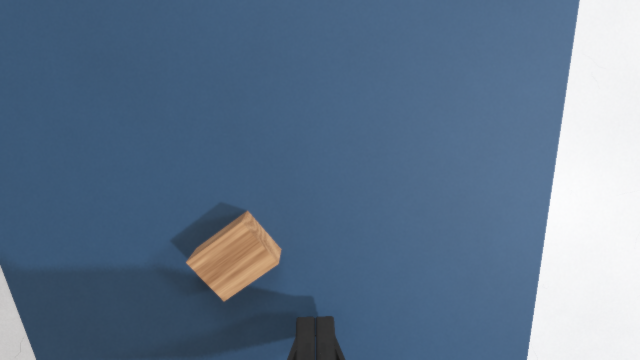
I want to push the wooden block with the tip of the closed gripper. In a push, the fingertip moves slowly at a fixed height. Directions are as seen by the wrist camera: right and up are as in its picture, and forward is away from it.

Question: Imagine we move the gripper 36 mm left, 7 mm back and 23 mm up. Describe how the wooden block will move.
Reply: It slides, and turns clockwise by about 35° (seen from above).
